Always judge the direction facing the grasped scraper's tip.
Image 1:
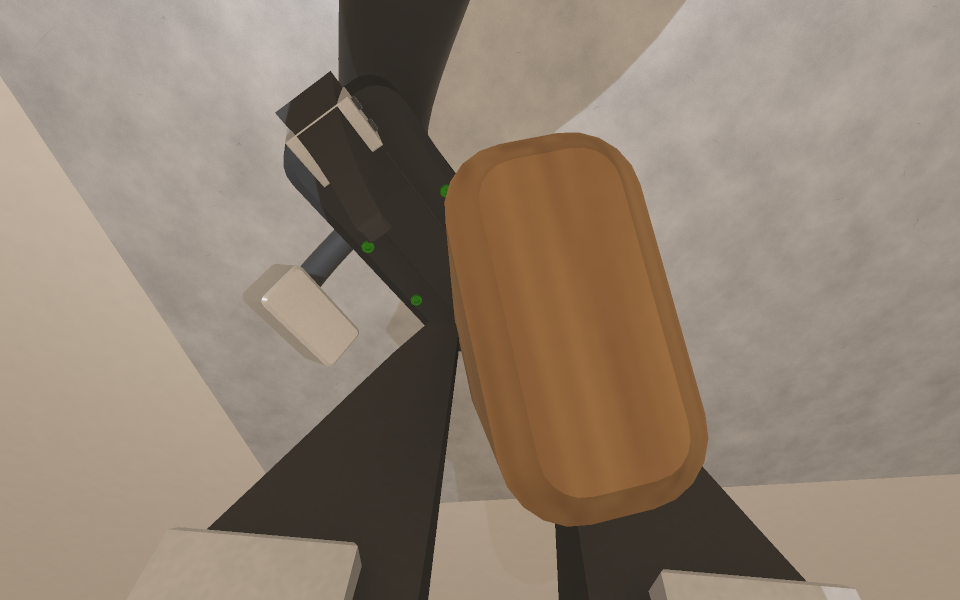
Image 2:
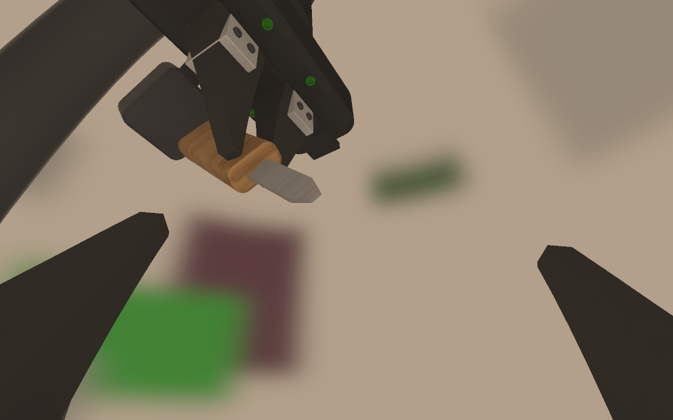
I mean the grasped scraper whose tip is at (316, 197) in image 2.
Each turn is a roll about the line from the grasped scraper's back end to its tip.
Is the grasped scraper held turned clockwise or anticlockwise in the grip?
clockwise

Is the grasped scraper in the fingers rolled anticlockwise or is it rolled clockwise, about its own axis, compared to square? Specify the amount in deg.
clockwise, 17°

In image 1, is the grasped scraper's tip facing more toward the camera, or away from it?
away
